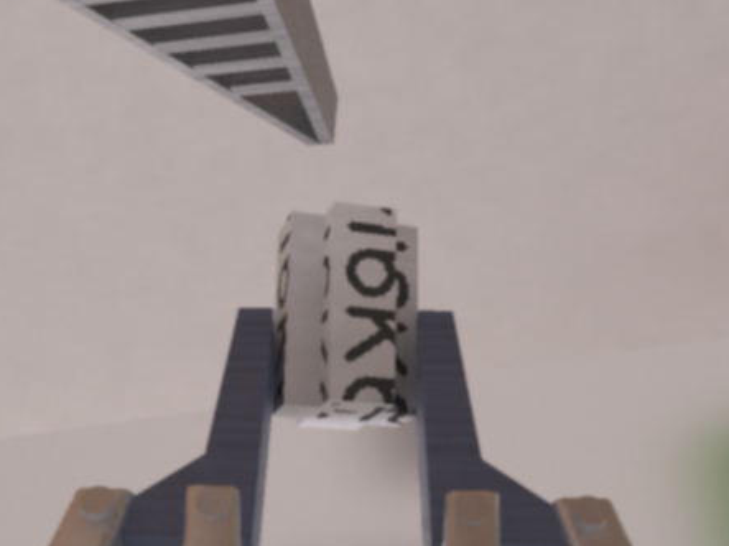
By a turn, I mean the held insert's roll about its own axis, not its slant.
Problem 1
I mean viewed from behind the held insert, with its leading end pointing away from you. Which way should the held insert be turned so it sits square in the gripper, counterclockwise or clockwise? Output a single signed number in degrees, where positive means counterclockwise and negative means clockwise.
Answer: 15.0
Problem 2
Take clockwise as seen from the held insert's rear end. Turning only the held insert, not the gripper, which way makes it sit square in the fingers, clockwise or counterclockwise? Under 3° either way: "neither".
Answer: Counterclockwise
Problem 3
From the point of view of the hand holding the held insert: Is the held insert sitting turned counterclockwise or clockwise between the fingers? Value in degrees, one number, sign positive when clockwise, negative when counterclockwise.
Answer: 15.0
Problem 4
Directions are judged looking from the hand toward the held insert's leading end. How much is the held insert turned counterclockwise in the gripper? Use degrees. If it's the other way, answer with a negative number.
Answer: -15.0
